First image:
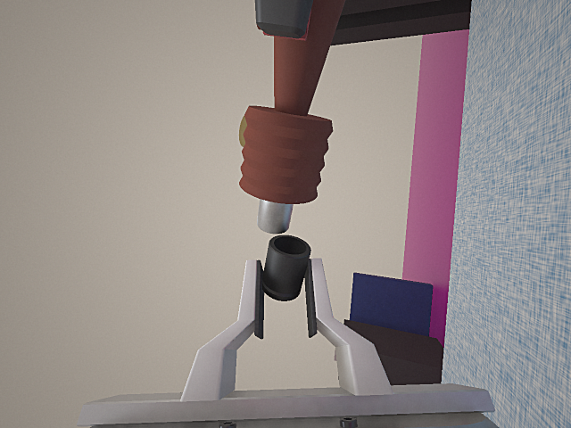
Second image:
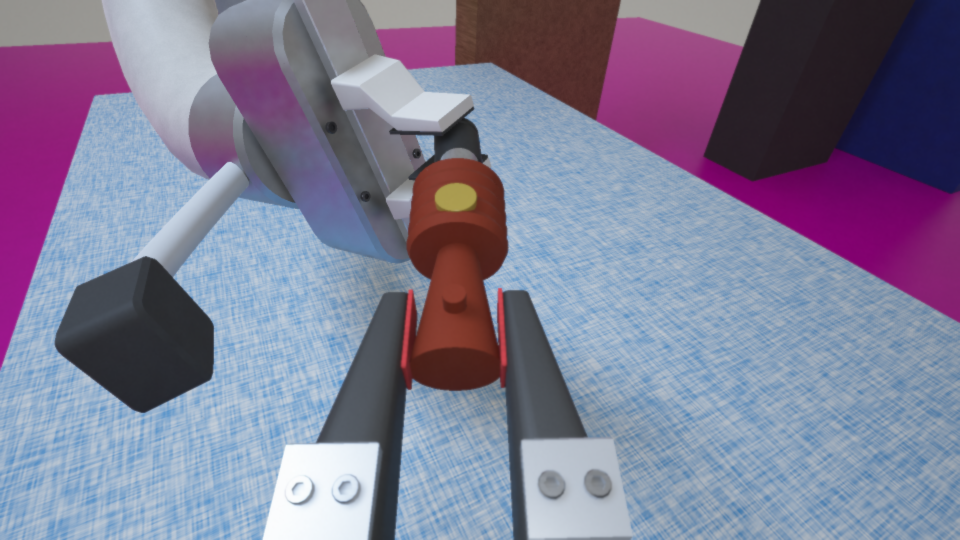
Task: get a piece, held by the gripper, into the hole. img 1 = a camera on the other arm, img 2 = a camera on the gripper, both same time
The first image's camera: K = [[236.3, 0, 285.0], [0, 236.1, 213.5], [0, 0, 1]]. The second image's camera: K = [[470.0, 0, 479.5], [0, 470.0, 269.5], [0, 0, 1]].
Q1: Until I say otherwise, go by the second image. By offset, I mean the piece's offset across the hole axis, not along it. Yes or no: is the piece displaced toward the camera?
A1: Yes
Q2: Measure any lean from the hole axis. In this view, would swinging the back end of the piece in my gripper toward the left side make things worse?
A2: Yes
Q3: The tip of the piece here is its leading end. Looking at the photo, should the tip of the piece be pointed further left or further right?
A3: It should be pointed further left.
